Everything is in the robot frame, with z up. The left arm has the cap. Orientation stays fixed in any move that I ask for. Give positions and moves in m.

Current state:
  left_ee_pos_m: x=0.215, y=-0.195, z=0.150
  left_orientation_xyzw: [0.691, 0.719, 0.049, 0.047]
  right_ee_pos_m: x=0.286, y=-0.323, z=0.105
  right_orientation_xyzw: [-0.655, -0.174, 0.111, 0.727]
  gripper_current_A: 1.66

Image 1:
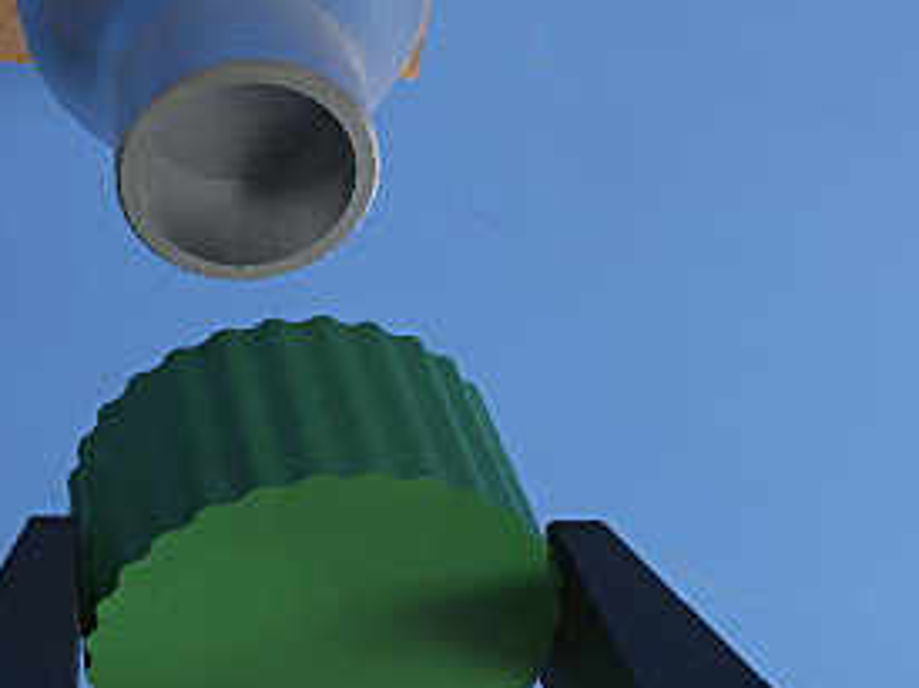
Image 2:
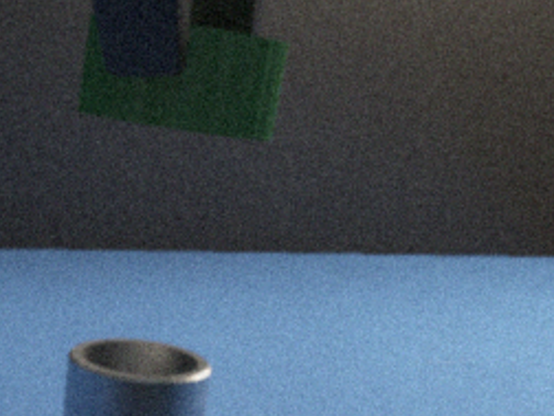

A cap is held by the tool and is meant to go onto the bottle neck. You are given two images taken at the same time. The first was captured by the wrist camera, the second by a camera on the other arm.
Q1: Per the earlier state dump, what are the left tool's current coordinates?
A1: x=0.215, y=-0.195, z=0.150
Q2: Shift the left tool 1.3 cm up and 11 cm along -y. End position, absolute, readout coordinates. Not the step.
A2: x=0.215, y=-0.305, z=0.163
